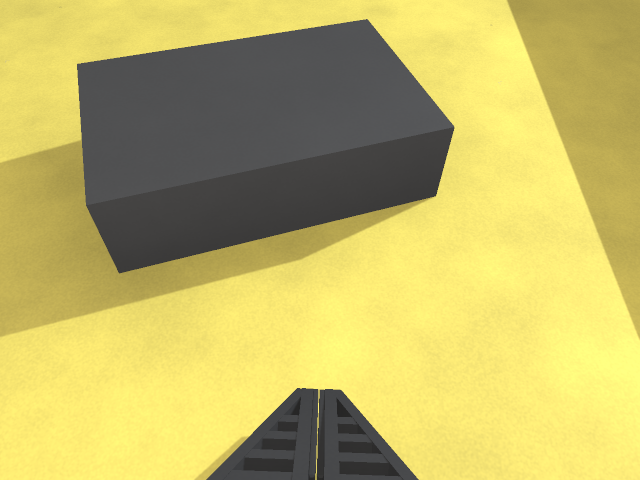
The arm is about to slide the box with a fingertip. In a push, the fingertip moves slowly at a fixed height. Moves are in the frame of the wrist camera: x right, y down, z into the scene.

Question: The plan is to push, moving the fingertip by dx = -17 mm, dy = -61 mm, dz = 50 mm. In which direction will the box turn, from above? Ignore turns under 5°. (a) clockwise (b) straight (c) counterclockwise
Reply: b
